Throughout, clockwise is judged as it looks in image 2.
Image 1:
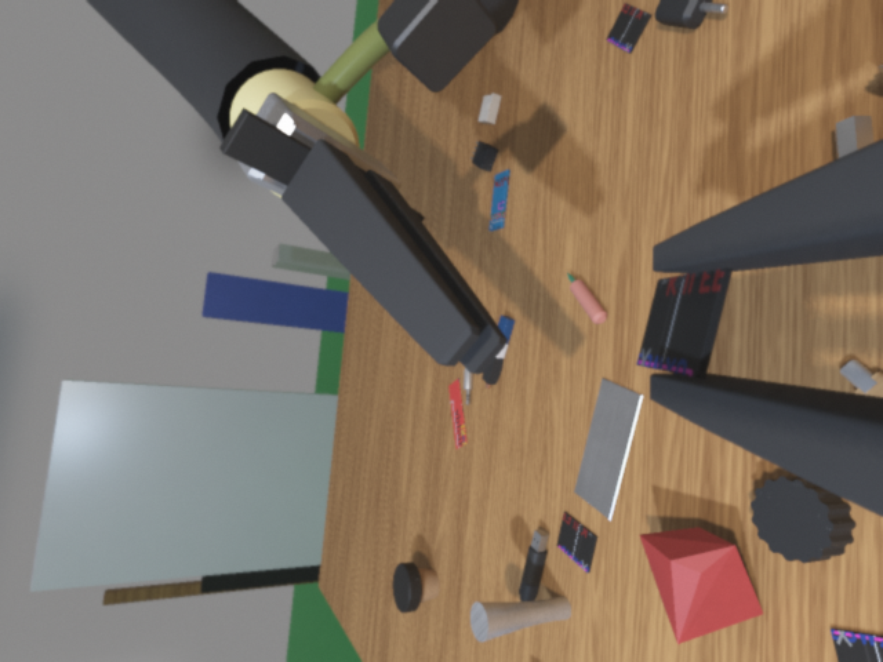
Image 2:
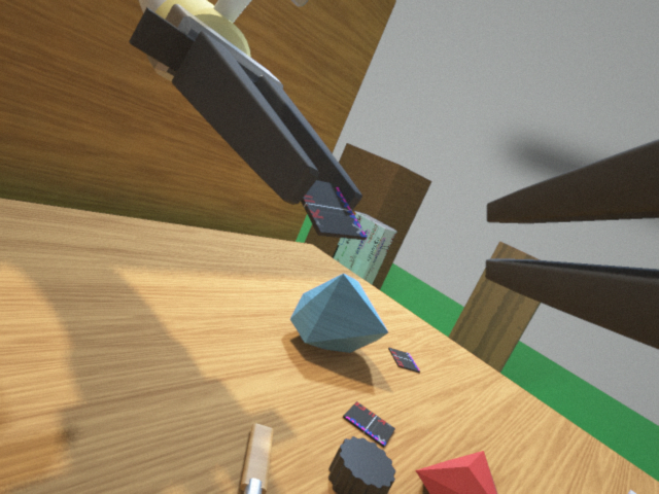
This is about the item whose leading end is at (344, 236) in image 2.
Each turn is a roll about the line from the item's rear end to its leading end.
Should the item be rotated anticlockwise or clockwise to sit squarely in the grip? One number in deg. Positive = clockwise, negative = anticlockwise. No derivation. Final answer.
13

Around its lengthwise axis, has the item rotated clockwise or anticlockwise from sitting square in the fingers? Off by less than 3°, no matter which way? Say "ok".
anticlockwise
